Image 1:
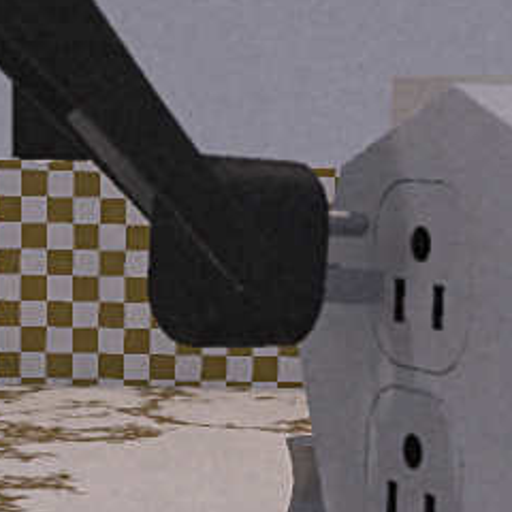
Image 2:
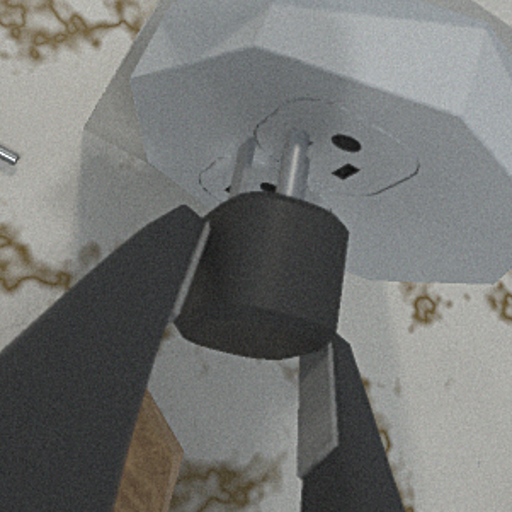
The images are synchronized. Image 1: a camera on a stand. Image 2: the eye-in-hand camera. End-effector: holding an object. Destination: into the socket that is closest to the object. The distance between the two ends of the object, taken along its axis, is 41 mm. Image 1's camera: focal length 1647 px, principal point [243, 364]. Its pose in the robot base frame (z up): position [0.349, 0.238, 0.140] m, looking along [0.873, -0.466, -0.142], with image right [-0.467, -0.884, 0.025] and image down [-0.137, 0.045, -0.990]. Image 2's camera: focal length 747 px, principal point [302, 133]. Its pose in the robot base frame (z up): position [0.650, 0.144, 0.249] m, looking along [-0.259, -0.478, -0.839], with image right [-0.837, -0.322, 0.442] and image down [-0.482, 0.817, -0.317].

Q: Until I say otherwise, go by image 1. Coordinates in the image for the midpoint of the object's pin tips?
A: [360, 256]
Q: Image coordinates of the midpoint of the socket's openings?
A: [419, 276]
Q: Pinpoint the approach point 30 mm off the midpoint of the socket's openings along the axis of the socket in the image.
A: [276, 279]
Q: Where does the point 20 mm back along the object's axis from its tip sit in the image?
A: [278, 253]
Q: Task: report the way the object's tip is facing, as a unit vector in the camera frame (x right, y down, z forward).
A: [0.79, -0.02, 0.62]
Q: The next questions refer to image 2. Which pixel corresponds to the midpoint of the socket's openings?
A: [333, 151]
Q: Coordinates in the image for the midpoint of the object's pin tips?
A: [285, 143]
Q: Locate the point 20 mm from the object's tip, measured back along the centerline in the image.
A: [269, 233]
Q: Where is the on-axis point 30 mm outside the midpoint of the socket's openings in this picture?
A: [287, 276]
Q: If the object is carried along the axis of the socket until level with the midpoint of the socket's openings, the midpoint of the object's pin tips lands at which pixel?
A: [294, 121]
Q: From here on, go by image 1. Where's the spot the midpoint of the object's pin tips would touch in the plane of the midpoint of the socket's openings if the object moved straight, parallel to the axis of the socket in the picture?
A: [385, 255]
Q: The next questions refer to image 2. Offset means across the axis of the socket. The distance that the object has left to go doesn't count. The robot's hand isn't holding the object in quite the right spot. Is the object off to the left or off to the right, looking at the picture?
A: It's off to the left.
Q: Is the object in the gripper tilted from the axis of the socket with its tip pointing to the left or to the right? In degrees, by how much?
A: 11° left
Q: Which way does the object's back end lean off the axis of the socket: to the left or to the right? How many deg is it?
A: 11° right
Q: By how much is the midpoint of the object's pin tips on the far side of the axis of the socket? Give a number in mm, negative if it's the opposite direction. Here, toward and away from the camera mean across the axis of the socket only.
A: -6.4
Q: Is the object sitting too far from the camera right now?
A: No
